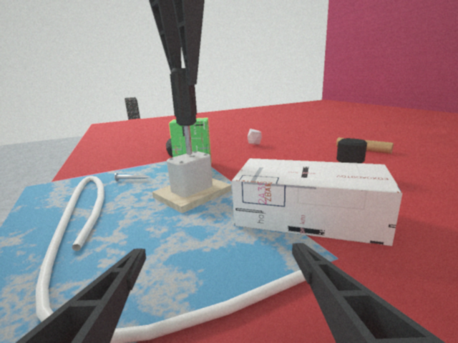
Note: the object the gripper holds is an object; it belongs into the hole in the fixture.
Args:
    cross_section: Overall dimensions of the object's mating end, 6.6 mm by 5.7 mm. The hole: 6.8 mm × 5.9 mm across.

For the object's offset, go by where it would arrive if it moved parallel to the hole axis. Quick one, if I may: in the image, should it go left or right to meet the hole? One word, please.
right

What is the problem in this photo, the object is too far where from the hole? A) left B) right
A
